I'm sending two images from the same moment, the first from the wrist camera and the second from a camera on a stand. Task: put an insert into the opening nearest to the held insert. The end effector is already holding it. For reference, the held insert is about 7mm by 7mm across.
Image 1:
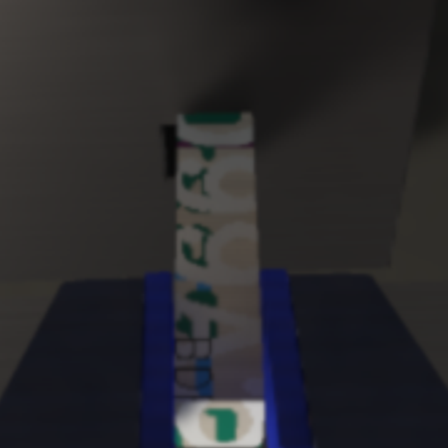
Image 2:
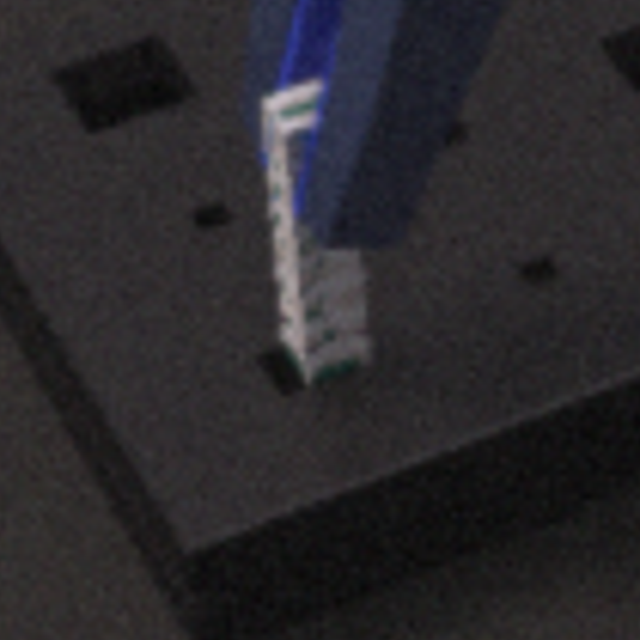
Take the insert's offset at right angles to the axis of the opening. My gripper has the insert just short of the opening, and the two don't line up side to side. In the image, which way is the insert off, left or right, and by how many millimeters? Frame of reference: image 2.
Right, 2.5 mm

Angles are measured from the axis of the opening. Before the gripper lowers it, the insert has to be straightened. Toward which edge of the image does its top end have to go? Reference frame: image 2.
Left

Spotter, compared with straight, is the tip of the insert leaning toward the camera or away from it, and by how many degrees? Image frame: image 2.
Toward the camera, 1.9°

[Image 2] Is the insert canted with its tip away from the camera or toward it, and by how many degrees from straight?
Tip toward the camera, 1.9°

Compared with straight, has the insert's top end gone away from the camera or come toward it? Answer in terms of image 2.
Away
